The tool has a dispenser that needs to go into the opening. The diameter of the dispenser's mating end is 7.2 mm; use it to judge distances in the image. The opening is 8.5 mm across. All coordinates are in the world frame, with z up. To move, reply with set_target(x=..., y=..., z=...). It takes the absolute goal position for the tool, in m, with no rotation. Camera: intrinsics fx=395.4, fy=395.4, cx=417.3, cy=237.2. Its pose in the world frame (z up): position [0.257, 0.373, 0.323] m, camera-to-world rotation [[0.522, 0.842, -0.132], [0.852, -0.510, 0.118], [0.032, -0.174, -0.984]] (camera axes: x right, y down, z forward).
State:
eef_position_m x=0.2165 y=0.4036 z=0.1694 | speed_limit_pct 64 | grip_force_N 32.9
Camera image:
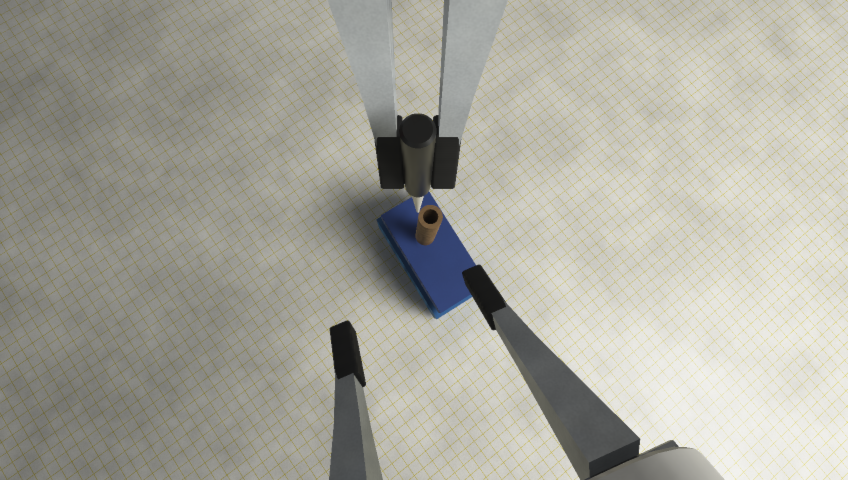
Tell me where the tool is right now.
x=0.2165 y=0.4036 z=0.1694
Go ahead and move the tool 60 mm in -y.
set_target(x=0.2165, y=0.3436, z=0.1694)
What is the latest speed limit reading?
64%
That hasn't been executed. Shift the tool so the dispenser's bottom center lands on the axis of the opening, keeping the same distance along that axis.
set_target(x=0.2208, y=0.4097, z=0.1694)
